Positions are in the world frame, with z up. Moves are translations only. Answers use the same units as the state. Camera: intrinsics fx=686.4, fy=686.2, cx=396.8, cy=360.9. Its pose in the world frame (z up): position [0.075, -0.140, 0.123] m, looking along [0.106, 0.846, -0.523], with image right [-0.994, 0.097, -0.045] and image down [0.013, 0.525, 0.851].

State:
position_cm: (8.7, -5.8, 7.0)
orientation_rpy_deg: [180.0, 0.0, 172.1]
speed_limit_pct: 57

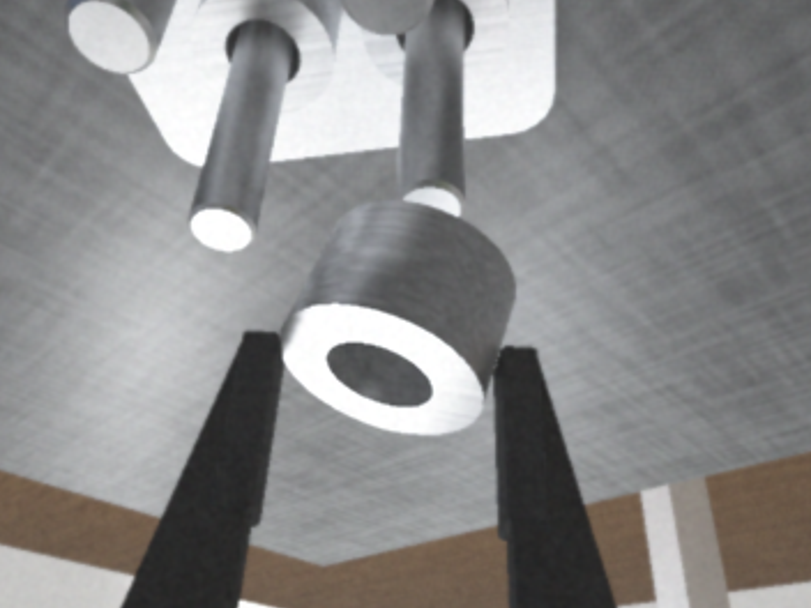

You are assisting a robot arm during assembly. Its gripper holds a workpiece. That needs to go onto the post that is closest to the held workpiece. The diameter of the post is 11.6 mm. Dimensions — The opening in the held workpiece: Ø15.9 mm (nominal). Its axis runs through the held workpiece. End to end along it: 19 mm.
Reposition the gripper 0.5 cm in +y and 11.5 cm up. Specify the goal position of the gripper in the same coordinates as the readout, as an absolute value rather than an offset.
(8.7, -5.3, 18.5)
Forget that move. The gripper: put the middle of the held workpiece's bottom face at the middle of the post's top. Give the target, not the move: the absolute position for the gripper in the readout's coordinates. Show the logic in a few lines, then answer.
Now at (8.7, -5.8, 7.0)
Move by (-0.1, 0.0, -1.3)
x: 8.7 - 0.1 = 8.6
y: -5.8 + 0.0 = -5.8
z: 7.0 - 1.3 = 5.7
Answer: (8.6, -5.8, 5.7)
